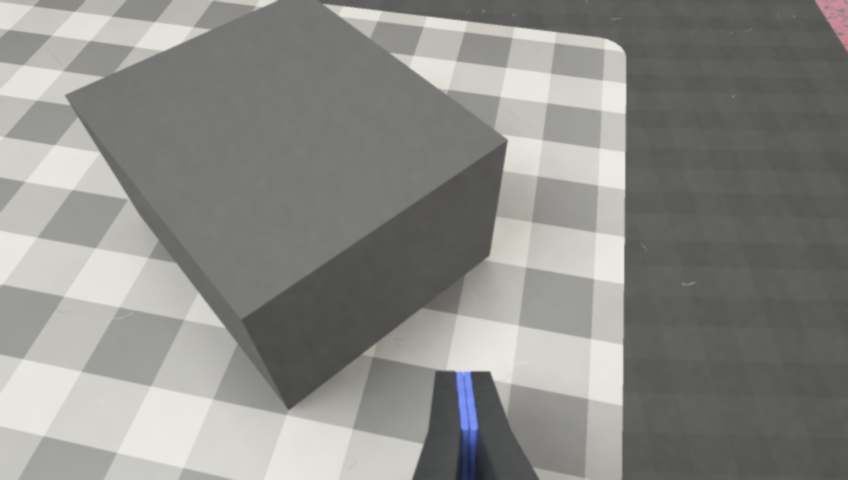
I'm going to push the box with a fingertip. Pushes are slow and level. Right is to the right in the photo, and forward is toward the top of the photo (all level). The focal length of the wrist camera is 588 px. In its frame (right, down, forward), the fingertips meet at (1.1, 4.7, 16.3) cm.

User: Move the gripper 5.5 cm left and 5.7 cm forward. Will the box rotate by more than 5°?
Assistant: Yes

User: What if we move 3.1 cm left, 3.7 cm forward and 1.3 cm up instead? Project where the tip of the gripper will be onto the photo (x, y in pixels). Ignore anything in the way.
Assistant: (355, 271)

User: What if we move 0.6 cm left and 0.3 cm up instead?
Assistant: (440, 404)

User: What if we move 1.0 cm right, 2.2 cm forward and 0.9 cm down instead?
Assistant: (490, 350)
